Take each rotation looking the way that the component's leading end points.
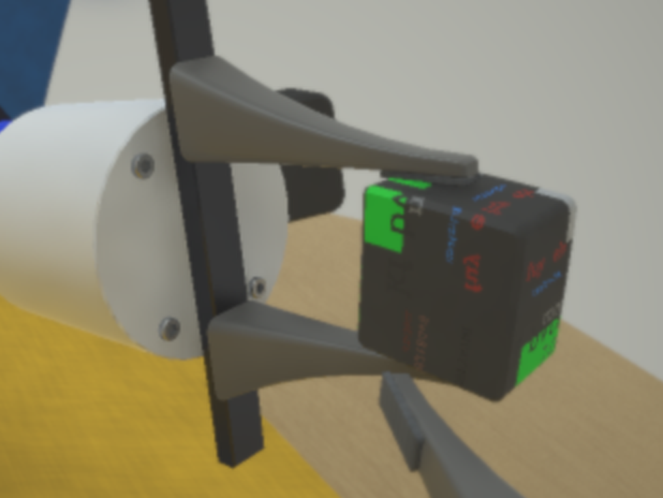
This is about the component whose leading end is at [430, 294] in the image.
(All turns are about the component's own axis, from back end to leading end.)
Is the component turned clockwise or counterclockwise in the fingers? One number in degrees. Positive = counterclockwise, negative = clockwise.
7

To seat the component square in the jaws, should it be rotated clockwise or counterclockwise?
Clockwise
